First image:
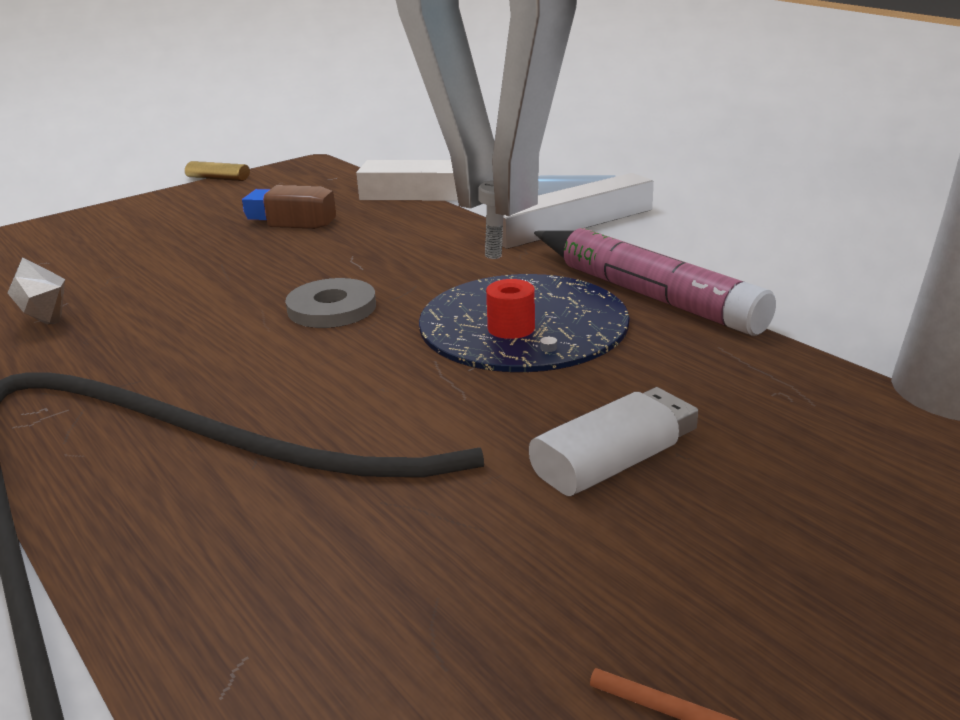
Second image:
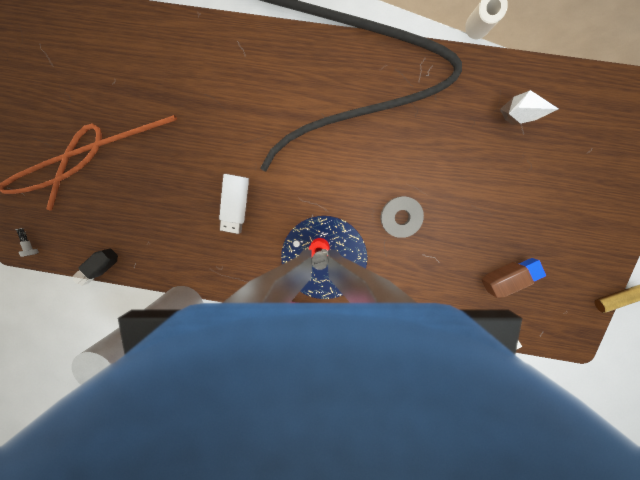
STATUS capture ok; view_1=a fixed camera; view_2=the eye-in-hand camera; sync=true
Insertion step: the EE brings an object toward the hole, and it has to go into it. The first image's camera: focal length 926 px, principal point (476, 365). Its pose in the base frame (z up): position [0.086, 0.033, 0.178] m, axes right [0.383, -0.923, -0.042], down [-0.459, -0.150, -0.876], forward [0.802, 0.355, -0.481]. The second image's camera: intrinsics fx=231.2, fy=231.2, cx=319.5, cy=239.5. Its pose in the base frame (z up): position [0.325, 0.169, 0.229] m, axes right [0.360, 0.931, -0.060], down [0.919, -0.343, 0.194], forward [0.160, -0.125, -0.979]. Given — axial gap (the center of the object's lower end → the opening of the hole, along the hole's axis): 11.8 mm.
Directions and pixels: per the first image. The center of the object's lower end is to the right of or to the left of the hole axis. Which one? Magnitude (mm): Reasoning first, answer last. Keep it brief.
Tip at (493, 255), hole at (510, 288)
Gap along the axis ≈ 11.8 mm
Pushed straight in, it lands at (494, 286)
Its miss has a component of 15.8 px left
Scale that way ≈ 2.85 px/mm
Offset = 15.8 / 2.85 = 5.5 mm
Answer: 5.5 mm left

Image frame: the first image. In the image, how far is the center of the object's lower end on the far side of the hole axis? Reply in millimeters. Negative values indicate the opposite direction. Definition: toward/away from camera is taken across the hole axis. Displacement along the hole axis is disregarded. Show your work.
The first image: tip at (493, 255), hole at (510, 288)
The second image: tip at (324, 252), hole at (318, 251)
Let g be the gap along the axis, d the offset away from the first image's camera, and s the offset to the right in the first image
s ≈ -5.5 mm
In the first image it looks 11.4 mm out along the axis: 0.91 g + 0.41 d = 11.4
In the second image it looks 4.5 mm across the axis (right is positive): 0.84 d - 0.54 s = 4.5
Solving: g = 11.7 mm, d = 1.8 mm
Answer: 1.8

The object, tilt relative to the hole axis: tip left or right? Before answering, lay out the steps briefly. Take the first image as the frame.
Tip at (493, 255)
10 mm back along its center line: (494, 228)
If it were straight, that would be at (492, 228)
The difference has a component of 2.0 px right
At about 2.94 px/mm, that's 2.0 / 2.94 = 0.7 mm
Its back end leans asin(0.7 / 10) = 4° that way, so its tip points left
Answer: Left

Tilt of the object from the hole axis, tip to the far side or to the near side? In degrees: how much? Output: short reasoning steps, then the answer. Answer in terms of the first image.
If it were straight, the object would be seen about 68° from end-on
It's seen about 64° from end-on
Its back end leans 68 - 64 = 4° to the near side, so its tip points to the far side
Answer: 4° to the far side

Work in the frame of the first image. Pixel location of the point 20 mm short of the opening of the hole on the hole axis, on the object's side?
(508, 234)

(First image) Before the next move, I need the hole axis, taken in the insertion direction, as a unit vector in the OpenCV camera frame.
[0.04, 0.88, 0.48]

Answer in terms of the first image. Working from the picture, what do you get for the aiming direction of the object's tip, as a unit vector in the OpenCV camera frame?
[-0.02, 0.84, 0.54]

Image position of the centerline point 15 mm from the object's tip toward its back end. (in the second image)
(321, 257)

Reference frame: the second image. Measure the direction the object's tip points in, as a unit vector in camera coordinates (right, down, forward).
[0.16, -0.19, 0.97]

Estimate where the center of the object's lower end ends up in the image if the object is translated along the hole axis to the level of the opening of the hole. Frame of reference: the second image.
(325, 248)
